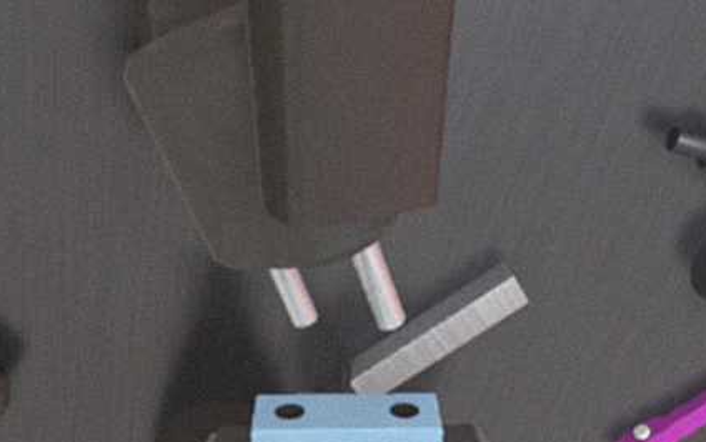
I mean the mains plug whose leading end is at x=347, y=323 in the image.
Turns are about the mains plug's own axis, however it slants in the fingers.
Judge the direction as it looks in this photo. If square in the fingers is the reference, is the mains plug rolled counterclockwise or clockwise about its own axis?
counterclockwise

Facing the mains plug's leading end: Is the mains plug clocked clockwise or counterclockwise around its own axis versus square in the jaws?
clockwise
